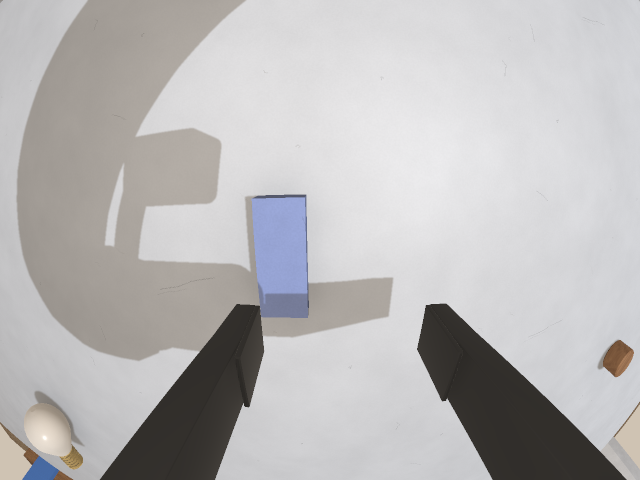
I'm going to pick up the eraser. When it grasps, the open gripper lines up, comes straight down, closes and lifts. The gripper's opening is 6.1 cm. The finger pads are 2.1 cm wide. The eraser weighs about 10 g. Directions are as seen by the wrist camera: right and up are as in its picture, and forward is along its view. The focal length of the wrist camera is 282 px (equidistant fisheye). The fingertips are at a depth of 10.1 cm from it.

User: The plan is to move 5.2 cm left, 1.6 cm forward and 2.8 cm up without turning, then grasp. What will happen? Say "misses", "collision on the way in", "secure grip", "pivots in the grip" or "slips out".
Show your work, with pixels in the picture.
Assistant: Open fingertips: (160, 252) and (288, 255)
Their height above the table: 0.8 cm
Way in: a finger hits the eraser at (290, 234).
Answer: collision on the way in
